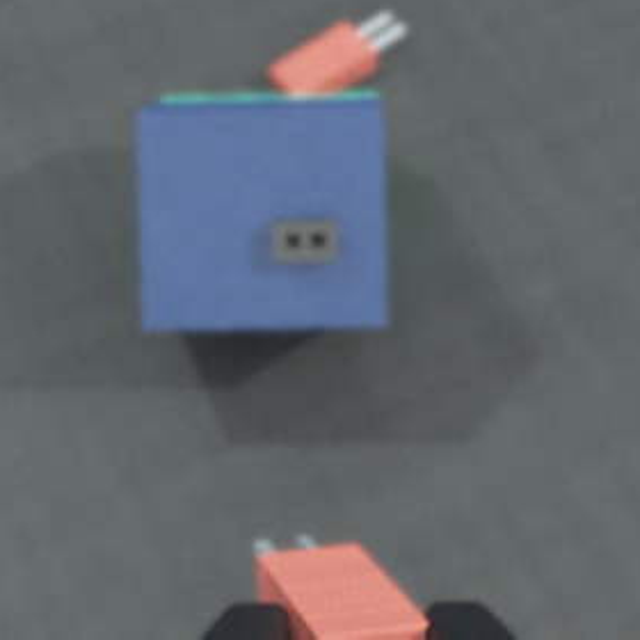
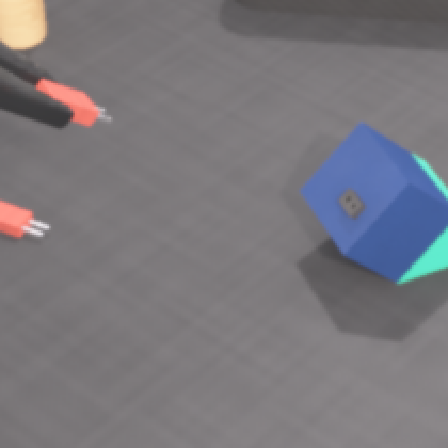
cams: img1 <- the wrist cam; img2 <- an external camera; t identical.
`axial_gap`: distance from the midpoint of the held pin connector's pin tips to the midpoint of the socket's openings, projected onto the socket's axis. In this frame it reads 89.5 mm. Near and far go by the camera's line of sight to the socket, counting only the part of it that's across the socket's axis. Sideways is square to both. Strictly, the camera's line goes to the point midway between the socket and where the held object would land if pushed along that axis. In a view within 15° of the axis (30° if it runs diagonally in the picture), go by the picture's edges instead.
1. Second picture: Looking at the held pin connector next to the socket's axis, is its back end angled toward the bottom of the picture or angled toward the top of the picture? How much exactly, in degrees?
down, 6.6°
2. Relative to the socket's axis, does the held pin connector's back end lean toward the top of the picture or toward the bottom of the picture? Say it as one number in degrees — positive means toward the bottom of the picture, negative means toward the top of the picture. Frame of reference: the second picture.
+6.6
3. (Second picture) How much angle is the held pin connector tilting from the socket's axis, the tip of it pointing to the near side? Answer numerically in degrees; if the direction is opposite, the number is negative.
-15.7
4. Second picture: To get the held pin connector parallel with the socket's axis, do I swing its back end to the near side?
no
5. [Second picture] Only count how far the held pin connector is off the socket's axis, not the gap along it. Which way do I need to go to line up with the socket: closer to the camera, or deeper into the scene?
Closer to the camera.
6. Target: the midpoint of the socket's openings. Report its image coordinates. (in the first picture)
[305, 241]
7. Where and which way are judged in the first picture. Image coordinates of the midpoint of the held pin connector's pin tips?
[281, 544]
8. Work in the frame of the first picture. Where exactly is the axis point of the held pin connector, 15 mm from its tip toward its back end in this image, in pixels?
[333, 610]
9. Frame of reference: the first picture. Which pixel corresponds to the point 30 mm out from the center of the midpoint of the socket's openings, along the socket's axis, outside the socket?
[299, 276]
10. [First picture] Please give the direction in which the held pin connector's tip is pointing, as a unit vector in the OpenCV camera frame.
[-0.24, -0.02, 0.97]
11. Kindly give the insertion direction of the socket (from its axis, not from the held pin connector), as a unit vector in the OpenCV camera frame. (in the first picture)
[0.05, -0.01, 1.00]
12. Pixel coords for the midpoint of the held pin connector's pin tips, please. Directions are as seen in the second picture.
[106, 116]
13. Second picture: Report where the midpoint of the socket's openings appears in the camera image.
[349, 202]
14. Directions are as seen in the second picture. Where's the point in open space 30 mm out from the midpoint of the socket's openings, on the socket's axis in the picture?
[285, 165]
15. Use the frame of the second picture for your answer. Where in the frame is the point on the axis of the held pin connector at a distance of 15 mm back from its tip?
[69, 104]
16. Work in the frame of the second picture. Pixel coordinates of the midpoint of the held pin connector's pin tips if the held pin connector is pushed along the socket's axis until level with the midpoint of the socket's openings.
[322, 231]
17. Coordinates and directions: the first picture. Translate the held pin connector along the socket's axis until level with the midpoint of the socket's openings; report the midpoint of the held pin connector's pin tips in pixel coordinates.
[305, 335]
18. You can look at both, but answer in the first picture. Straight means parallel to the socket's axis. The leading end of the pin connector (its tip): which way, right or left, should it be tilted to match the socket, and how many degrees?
Right, 17.0°
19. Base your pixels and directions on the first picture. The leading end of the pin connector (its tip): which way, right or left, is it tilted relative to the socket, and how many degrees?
Left, 17.0°
